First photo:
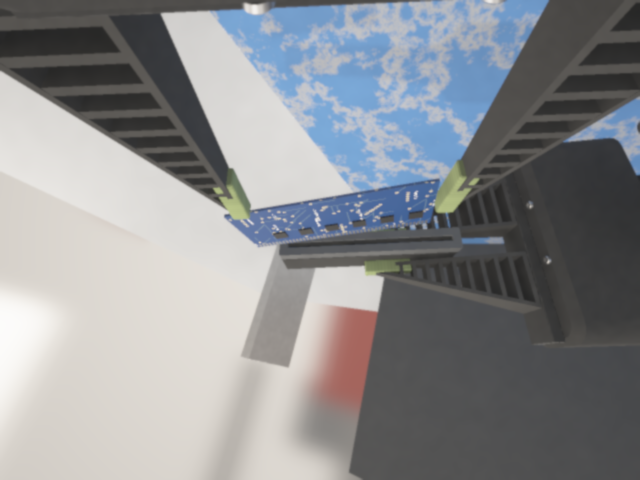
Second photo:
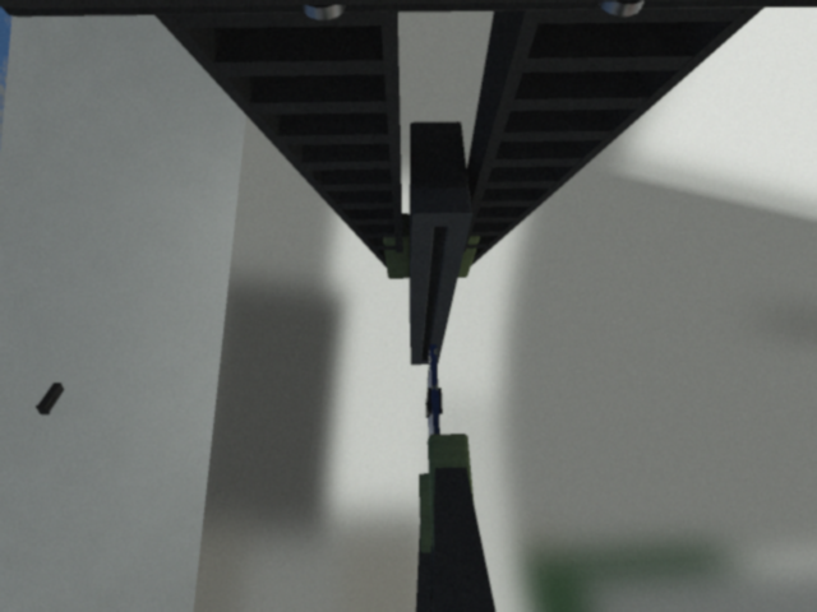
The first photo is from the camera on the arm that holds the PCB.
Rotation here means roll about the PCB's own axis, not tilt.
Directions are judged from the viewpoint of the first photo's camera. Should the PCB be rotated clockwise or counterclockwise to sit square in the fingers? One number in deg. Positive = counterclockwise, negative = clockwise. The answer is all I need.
-2
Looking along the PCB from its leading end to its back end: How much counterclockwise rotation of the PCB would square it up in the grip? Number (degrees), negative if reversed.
2
